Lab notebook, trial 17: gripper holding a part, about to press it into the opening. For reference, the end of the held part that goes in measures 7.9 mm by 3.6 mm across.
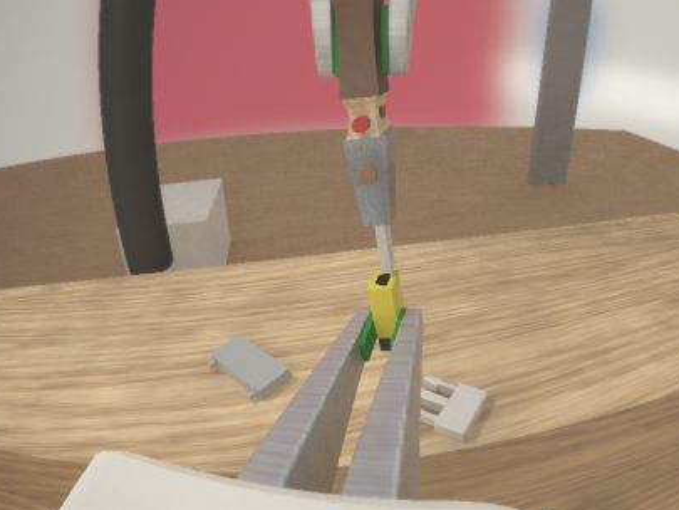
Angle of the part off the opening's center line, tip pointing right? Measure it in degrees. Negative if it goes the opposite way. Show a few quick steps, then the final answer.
Tip at [388, 268]
50 mm back along its center line: [367, 109]
If it were straight, that would be at [367, 109]
The difference has a component of 0.0 px right
At about 3.52 px/mm, that's 0.0 / 3.52 = 0.0 mm
Its tail end leans asin(0.0 / 50) = 0° that way
=> 0
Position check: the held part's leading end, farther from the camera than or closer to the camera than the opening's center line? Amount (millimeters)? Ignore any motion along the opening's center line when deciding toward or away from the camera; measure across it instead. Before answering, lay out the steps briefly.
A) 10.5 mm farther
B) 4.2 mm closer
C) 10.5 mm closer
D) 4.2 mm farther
Tip at [388, 268], opening at [383, 279]
Gap along the axis ≈ 1.2 mm
Pushed straight in, it lands at [389, 271]
Its miss has a component of 6.2 px farther from the camera
Scale that way ≈ 1.49 px/mm
Offset = 6.2 / 1.49 = 4.2 mm
=> D
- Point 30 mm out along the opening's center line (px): [368, 186]
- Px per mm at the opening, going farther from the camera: 1.5
